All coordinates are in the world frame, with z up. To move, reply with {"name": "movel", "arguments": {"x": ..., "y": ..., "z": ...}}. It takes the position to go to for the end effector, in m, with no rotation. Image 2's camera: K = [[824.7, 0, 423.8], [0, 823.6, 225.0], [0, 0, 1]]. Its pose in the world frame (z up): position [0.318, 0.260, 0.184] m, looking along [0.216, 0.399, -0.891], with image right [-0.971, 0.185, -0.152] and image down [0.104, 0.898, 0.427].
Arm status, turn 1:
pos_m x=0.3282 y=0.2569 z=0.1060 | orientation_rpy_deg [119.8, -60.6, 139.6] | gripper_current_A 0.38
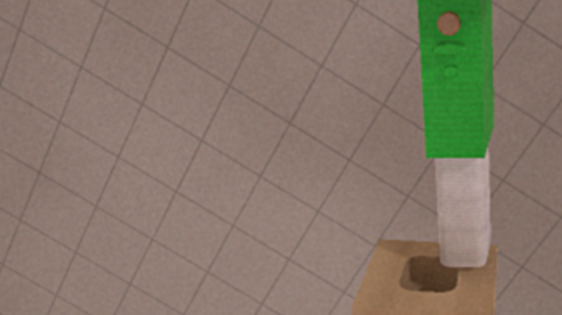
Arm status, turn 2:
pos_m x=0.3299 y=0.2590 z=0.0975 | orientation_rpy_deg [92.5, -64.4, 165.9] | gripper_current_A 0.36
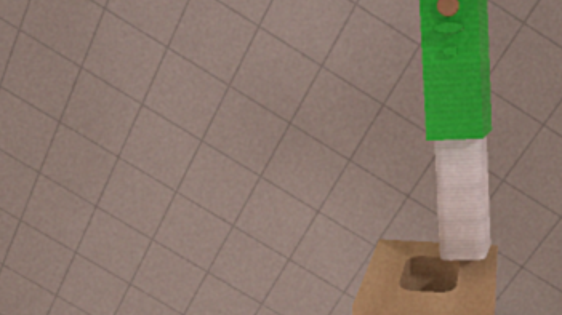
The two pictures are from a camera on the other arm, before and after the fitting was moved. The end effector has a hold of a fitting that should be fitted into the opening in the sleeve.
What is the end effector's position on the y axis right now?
0.2590 m
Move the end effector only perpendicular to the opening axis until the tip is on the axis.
{"name": "movel", "arguments": {"x": 0.3329, "y": 0.2583, "z": 0.1007}}
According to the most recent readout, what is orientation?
[92.5, -64.4, 165.9]
